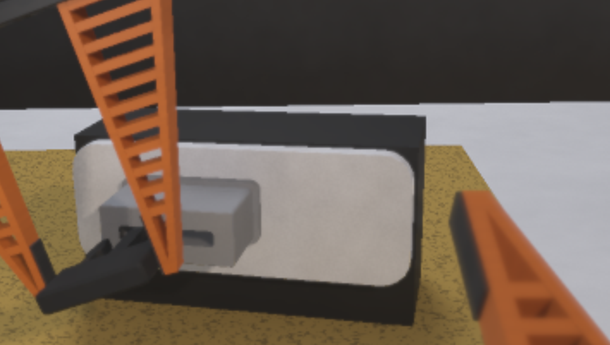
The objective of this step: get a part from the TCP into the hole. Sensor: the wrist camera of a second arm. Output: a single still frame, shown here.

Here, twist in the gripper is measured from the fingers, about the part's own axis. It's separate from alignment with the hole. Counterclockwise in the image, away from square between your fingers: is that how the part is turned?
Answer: Yes
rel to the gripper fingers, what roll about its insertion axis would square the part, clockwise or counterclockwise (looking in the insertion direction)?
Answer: clockwise
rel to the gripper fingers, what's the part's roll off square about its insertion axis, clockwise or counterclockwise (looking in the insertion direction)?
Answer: counterclockwise
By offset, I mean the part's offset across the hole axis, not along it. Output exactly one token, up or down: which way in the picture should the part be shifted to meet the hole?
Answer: down
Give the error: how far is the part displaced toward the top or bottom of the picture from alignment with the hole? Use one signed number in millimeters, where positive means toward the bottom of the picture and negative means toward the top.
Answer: -0.9 mm
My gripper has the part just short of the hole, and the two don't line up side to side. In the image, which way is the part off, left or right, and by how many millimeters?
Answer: Left, 8.1 mm
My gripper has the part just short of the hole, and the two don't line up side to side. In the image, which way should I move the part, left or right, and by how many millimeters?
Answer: Right, 8.1 mm
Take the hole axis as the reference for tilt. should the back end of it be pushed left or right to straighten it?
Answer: left
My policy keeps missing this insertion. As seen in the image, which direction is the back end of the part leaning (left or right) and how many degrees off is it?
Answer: Right, 2.9 degrees
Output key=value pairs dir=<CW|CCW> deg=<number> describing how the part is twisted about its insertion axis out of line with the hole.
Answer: dir=CCW deg=20.8
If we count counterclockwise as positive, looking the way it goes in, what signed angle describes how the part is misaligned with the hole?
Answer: 20.8°
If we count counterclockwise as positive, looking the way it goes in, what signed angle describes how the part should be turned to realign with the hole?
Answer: -20.8°
